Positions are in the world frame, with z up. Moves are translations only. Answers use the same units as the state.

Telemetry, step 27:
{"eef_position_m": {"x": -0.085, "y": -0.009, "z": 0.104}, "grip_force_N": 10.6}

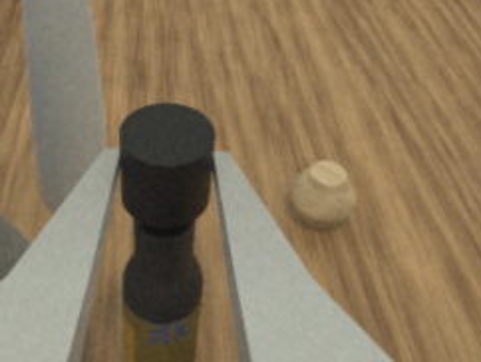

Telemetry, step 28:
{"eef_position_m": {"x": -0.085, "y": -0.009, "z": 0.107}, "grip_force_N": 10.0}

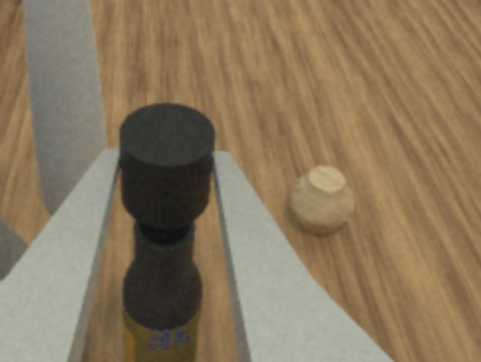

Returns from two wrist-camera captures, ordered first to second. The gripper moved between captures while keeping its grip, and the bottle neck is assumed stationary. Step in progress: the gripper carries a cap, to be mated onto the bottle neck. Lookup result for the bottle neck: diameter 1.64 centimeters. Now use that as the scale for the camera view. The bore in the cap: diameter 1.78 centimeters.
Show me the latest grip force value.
10.0 N
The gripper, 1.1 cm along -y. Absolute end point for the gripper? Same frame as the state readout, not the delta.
{"x": -0.085, "y": -0.020, "z": 0.107}
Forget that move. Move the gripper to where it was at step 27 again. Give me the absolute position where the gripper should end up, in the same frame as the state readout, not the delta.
{"x": -0.085, "y": -0.009, "z": 0.104}
